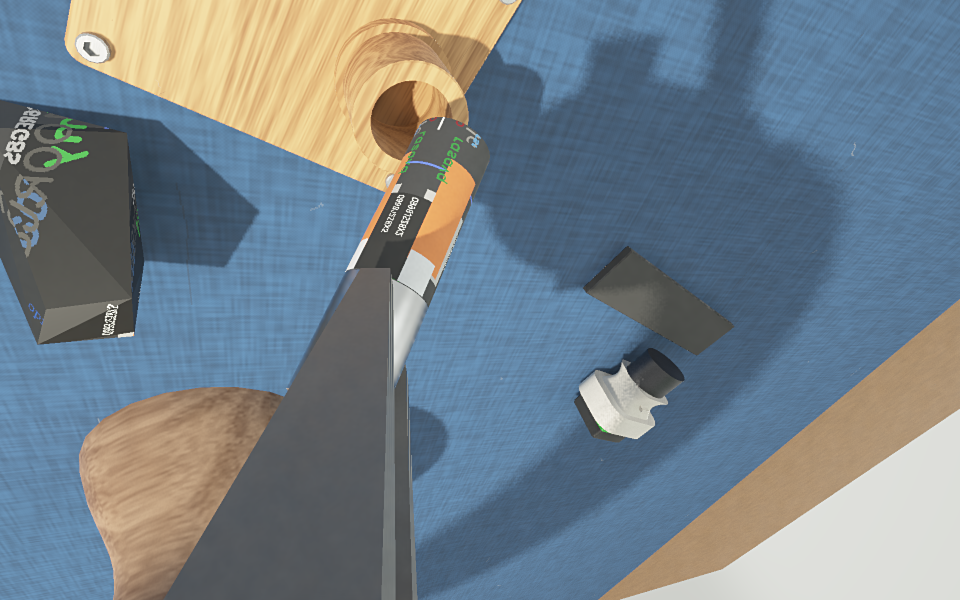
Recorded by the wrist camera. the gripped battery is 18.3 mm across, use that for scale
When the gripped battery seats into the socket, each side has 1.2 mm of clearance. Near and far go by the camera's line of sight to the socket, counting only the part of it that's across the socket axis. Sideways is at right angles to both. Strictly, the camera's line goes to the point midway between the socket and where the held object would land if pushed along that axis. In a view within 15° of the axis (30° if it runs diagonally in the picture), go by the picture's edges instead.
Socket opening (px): [412, 123]
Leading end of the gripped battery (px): [453, 145]
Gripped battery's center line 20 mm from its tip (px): [422, 213]
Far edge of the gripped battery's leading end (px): [470, 172]
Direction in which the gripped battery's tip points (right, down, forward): [0.33, -0.87, 0.37]
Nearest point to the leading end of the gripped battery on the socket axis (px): [423, 146]
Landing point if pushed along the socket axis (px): [441, 123]

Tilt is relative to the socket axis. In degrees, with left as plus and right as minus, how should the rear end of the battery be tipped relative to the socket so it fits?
-41°

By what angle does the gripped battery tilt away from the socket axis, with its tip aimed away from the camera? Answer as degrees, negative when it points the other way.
-10

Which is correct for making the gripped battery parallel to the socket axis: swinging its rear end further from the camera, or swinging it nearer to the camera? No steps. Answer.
Nearer

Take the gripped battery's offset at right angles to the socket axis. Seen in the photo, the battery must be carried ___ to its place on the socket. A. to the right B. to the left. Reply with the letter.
B

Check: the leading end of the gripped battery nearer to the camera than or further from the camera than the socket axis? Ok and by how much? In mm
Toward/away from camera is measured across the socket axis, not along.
4 mm further
